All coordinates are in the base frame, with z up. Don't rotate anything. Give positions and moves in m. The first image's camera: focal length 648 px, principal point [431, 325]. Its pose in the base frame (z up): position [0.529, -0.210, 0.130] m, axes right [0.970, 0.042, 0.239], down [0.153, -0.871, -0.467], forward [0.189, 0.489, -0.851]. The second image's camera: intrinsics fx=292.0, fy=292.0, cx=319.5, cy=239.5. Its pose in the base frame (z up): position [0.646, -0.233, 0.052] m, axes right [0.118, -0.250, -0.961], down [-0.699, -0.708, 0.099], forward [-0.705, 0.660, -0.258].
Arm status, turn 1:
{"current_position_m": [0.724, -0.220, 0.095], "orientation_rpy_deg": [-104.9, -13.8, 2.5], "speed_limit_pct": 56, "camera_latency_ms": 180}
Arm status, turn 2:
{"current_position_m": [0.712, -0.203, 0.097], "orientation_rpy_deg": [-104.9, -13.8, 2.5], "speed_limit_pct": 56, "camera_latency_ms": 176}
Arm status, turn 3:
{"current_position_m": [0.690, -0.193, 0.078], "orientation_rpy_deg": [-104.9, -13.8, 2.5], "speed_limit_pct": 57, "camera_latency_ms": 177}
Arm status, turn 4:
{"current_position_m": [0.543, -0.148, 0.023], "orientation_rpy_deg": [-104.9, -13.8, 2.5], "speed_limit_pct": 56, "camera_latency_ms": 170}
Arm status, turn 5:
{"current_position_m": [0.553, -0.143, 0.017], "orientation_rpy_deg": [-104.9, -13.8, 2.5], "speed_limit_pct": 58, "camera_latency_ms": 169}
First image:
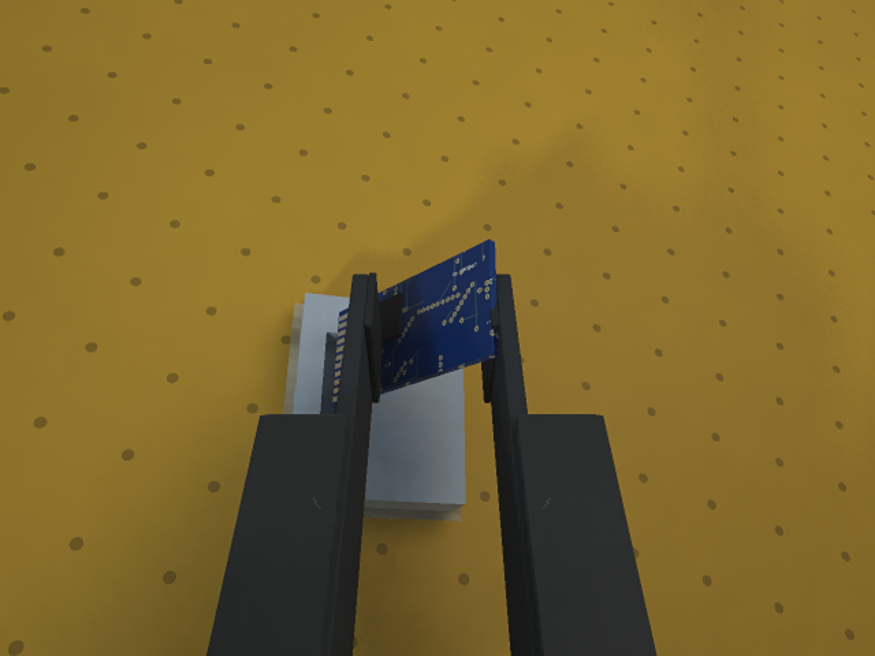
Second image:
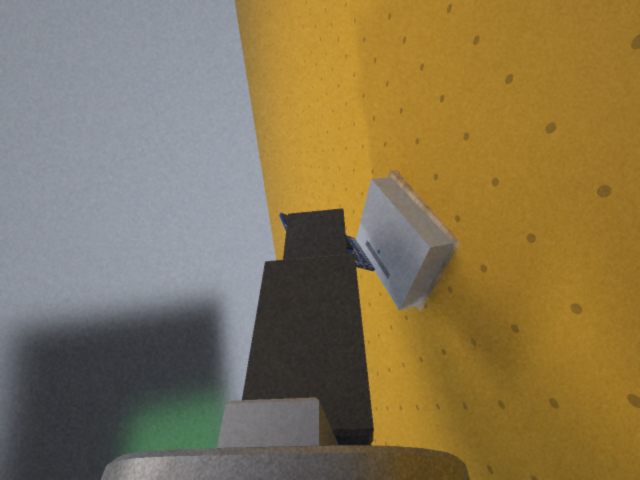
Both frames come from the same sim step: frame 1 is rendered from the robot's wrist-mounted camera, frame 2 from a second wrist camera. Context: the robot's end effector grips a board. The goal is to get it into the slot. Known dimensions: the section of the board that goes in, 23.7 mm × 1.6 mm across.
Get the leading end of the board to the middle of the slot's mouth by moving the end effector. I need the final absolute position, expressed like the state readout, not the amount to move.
[0.552, -0.146, 0.011]
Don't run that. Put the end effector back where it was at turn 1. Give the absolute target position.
[0.724, -0.220, 0.095]
